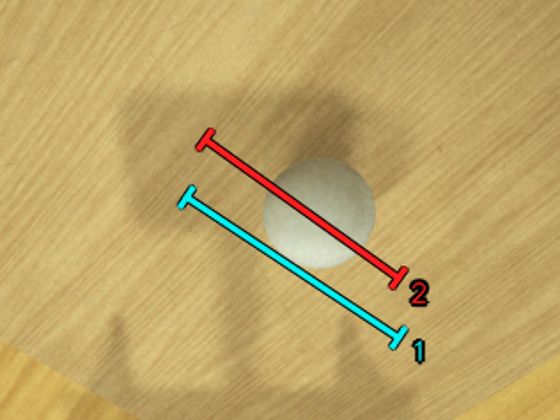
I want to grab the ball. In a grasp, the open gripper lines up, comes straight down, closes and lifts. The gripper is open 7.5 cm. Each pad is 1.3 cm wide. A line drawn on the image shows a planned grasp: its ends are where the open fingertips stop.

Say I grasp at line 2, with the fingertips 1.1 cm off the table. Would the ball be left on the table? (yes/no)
no
